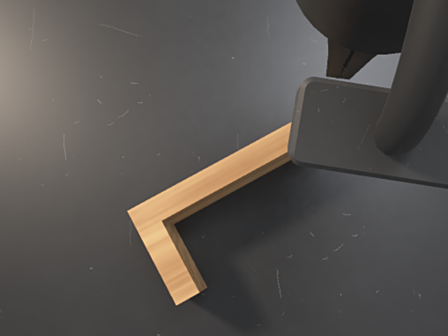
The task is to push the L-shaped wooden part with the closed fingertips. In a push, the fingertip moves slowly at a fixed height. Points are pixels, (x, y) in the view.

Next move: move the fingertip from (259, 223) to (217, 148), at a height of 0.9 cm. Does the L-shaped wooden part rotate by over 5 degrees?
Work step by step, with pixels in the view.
In the view, it goes mostly up.
The center of mass is at (221, 194).
The push's line passes right of the center of mass.
Pushing up, right of the center of mass, turns it counterclockwise.
Answer: Yes
